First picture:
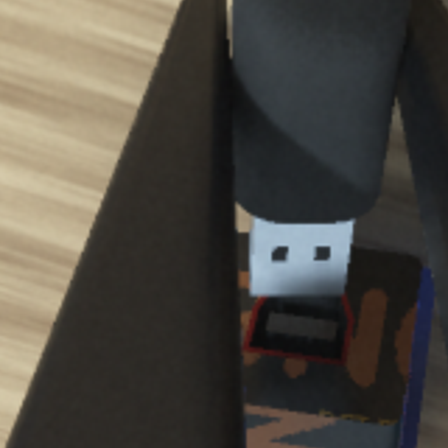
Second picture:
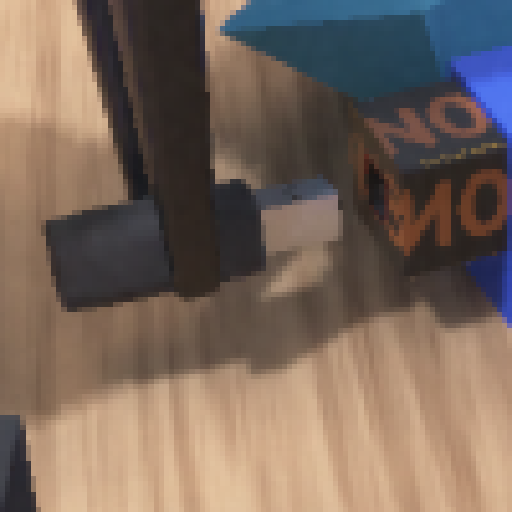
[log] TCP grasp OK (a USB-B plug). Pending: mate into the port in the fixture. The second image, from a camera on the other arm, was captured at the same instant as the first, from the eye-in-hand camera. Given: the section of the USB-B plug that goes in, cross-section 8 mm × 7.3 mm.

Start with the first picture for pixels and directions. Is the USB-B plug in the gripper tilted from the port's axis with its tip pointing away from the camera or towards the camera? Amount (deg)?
away, 1°
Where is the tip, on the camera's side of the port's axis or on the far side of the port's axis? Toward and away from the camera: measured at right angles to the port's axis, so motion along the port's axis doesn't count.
far side
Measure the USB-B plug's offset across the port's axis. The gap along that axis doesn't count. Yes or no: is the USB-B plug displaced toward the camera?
No
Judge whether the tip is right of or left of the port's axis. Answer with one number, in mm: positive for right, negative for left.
-1
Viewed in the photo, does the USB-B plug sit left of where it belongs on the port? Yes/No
Yes
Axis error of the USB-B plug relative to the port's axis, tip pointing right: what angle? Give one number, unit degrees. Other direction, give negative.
-3
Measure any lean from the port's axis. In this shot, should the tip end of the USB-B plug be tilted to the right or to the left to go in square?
It should be tilted to the right.
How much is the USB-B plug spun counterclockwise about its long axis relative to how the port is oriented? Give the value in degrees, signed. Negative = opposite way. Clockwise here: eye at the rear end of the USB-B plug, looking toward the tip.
14
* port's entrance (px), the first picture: [301, 320]
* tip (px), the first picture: [294, 264]
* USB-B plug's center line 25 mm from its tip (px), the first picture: [314, 44]
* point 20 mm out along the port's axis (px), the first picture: [302, 163]
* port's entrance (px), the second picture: [377, 191]
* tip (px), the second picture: [333, 208]
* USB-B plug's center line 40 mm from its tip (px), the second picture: [63, 265]
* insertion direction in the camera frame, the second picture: [0.92, -0.27, 0.28]
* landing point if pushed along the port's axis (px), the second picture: [379, 196]
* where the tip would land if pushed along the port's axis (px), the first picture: [294, 315]
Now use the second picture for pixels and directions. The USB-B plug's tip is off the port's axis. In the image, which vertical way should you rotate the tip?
Up
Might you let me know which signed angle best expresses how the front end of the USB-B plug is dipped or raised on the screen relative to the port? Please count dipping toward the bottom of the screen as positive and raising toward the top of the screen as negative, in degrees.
+3°
